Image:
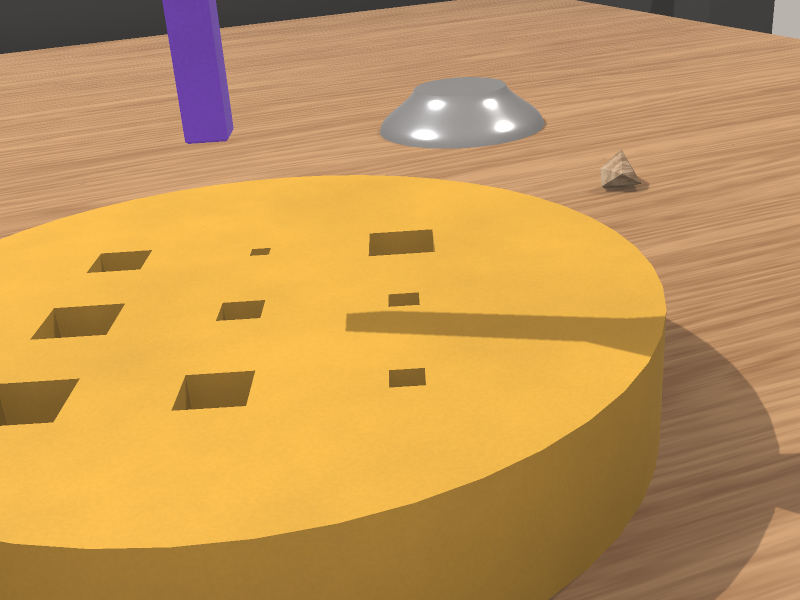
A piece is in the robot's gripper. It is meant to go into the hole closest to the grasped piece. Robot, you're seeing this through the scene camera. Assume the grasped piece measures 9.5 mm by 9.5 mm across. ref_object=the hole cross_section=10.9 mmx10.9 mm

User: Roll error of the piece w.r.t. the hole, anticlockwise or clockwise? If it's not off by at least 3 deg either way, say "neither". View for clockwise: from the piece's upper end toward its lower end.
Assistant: neither
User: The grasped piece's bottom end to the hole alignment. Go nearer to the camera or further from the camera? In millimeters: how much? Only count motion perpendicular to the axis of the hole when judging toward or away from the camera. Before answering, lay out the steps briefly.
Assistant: Lower end at [210, 137], hole at [241, 310]
Gap along the axis ≈ 44.4 mm
Pushed straight in, it lands at [236, 316]
Its miss has a component of 5.1 px nearer to the camera
Scale that way ≈ 1.62 px/mm
Offset = 5.1 / 1.62 = 3.1 mm
Answer: Further, 3.1 mm
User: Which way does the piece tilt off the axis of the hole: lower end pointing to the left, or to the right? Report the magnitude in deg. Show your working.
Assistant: Lower end at [210, 137]
20 mm back along its center line: [196, 47]
If it were straight, that would be at [196, 47]
The difference has a component of 0.0 px to the left
At about 4.67 px/mm, that's 0.0 / 4.67 = 0.0 mm
Its upper end leans asin(0.0 / 20) = 0° that way
Answer: 0 deg
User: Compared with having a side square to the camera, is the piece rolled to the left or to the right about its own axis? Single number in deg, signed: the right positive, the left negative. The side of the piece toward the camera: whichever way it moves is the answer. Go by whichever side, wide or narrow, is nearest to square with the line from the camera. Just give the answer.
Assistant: -11
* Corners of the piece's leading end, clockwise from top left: [194, 134], [231, 131], [226, 141], [188, 143]
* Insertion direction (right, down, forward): [0.07, 0.91, 0.41]
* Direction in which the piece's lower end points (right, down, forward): [0.07, 0.91, 0.41]
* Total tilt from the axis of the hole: 0 deg
